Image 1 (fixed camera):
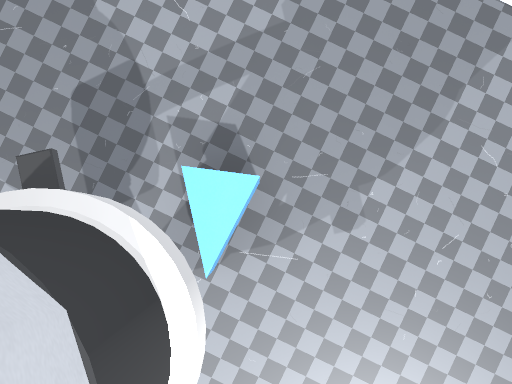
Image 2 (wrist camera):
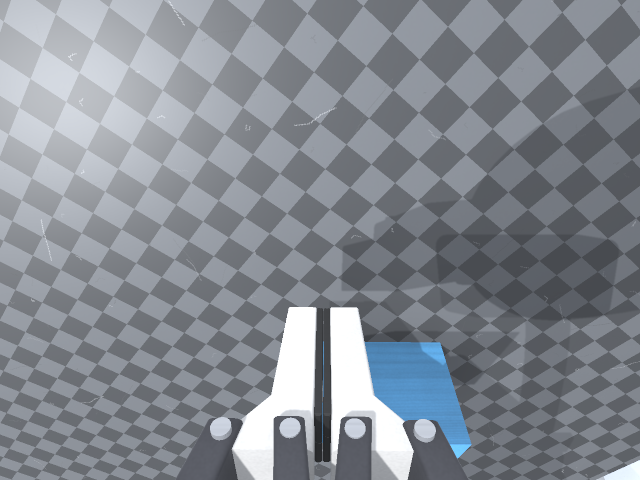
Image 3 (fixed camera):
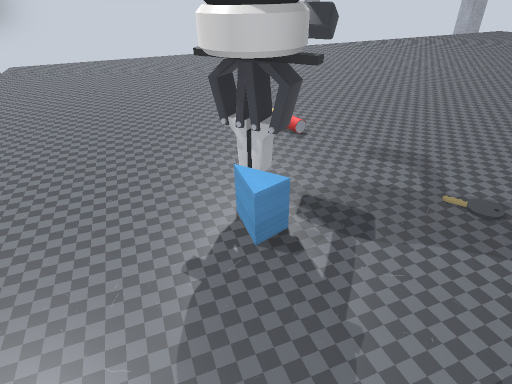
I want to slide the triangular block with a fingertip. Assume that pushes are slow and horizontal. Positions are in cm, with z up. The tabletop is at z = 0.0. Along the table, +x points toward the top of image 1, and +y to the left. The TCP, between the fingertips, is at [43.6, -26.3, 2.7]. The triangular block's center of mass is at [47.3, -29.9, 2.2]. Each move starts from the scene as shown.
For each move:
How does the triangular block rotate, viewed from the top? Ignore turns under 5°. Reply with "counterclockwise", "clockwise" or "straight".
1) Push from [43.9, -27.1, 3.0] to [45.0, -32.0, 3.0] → counterclockwise
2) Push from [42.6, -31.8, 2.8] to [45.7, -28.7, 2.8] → clockwise
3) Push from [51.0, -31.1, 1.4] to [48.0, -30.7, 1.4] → clockwise
